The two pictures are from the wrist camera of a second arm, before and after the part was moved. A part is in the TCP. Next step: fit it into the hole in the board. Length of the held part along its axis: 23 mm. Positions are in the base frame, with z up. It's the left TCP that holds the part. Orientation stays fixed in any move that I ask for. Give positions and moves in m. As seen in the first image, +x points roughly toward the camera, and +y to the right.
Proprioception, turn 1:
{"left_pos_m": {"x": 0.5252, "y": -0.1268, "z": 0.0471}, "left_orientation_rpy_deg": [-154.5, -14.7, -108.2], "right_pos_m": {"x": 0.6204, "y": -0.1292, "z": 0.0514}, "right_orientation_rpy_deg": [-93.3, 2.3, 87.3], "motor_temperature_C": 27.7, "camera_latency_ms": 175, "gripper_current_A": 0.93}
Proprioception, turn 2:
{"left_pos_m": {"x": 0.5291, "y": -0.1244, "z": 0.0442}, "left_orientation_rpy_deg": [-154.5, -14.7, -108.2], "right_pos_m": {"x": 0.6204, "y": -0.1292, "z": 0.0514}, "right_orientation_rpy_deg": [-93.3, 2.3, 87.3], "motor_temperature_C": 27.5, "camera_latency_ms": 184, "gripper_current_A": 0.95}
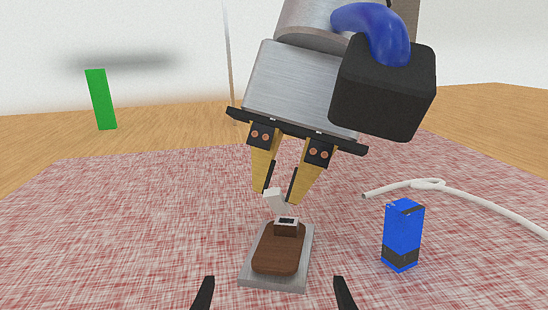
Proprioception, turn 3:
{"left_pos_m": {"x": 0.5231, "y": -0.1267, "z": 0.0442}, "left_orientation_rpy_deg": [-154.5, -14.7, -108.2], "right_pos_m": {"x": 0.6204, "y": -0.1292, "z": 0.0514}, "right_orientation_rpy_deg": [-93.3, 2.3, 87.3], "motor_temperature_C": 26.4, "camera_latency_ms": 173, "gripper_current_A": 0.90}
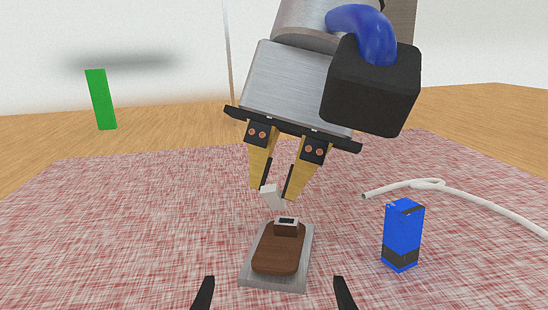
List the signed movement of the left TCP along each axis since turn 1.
{"x": -0.0021, "y": 0.0001, "z": -0.0029}
